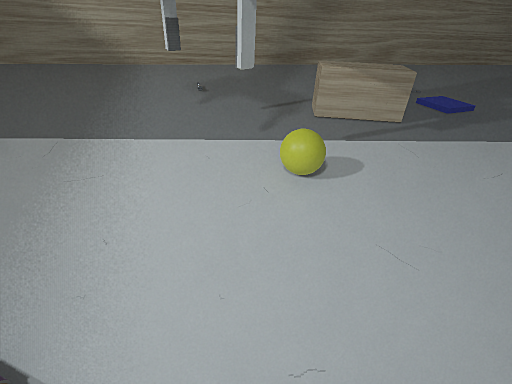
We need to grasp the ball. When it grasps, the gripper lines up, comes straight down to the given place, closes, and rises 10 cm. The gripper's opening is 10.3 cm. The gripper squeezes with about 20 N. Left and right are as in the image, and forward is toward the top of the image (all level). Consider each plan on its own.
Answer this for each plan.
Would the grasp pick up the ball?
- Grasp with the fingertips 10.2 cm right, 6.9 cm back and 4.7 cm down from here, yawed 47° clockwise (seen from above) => No.
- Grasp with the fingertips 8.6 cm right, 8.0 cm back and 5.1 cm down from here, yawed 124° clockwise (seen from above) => Yes.
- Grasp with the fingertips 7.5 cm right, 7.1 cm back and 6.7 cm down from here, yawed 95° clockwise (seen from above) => Yes.
